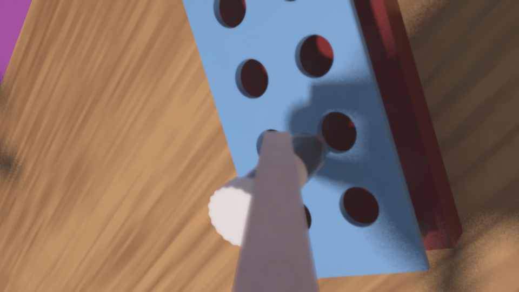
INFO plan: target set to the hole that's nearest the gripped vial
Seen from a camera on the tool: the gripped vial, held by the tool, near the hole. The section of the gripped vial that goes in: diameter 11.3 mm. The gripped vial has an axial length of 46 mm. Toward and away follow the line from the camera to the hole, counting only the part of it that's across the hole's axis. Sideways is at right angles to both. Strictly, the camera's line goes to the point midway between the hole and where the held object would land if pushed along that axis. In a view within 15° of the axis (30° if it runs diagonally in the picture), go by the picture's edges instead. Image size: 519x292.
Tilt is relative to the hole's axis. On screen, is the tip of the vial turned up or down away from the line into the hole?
up
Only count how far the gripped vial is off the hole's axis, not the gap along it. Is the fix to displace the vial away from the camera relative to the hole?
No
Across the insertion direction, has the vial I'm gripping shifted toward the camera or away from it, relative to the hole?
It has shifted away from the camera.
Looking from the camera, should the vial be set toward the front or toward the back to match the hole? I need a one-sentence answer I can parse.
It should be set toward the front.
